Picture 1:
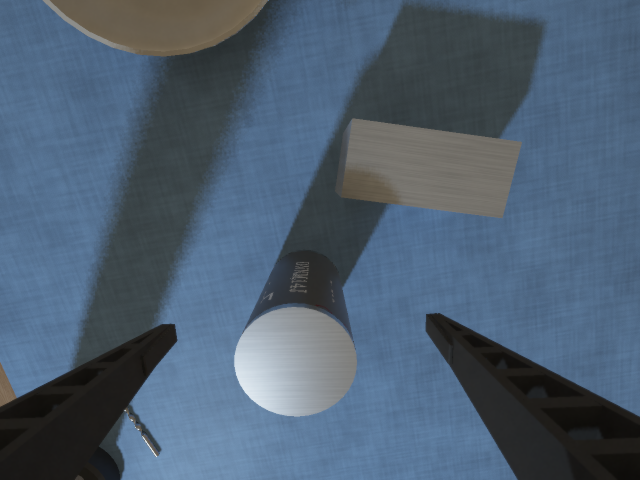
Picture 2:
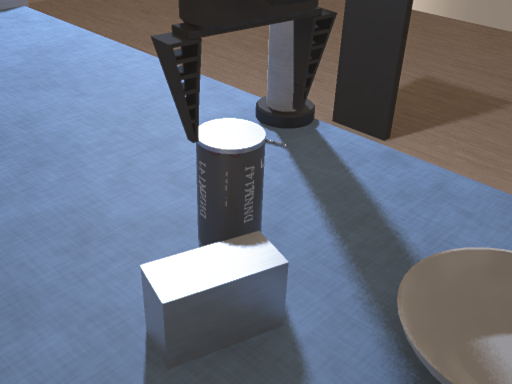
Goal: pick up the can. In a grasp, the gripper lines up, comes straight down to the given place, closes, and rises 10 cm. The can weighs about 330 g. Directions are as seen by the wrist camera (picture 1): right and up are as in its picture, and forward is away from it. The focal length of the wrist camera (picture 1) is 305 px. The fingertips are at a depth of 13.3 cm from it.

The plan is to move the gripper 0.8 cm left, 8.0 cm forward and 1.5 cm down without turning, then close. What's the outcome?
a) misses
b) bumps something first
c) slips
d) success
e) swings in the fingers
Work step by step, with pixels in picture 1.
Open fingertips: (218, 319) and (374, 313)
Their height above the table: 7.1 cm
Way in: clear.
The fingers overlap it by 5.1 cm from their tips.
Width at the pads: 6.5 cm
Once gripped, the pads press on it head-on.
Weight: about 330 g
Center of mass: (301, 313), 0.2 cm horizontally from the middle of where it's gripped
The pads can hold that.
Answer: d

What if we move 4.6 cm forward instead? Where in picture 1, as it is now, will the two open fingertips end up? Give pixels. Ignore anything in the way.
(213, 308) and (398, 301)

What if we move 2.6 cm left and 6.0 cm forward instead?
(180, 303) and (351, 296)

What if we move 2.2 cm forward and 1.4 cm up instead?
(197, 292) and (410, 283)

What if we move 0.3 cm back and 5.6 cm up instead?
(173, 202) and (428, 192)

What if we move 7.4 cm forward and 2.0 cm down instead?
(227, 329) and (387, 323)

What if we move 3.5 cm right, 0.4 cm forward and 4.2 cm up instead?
(258, 235) and (500, 226)

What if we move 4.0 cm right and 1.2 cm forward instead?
(273, 324) and (501, 315)

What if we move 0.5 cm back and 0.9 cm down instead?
(171, 357) and (429, 347)
